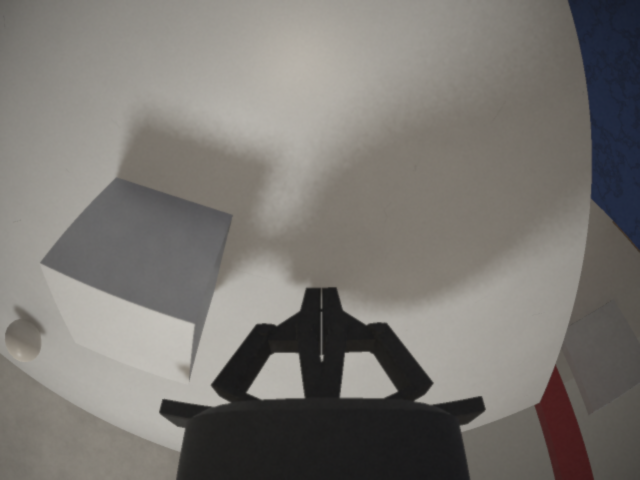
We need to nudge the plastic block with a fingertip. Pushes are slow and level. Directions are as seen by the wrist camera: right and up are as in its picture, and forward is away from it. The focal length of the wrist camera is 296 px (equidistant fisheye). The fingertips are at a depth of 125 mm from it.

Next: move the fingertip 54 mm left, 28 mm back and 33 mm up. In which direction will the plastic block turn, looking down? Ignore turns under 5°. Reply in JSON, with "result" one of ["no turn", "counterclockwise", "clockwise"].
{"result": "counterclockwise"}

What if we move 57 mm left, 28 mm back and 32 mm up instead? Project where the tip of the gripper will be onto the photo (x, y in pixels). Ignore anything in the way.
[164, 217]

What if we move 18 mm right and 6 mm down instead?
[362, 308]

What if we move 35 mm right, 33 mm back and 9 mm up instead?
[428, 284]

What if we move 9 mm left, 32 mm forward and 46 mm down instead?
[304, 363]
